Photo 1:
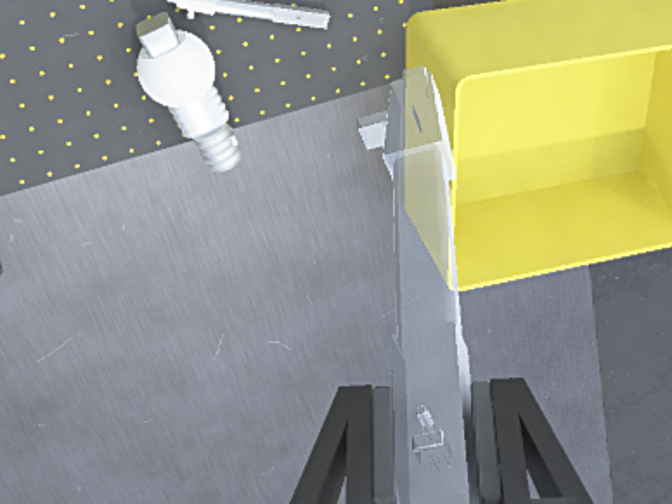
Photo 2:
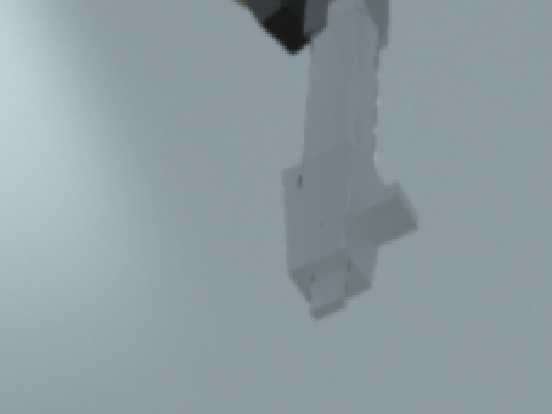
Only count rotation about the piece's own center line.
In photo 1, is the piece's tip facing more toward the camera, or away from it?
away
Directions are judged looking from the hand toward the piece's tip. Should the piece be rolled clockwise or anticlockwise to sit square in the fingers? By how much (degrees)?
clockwise, 14°
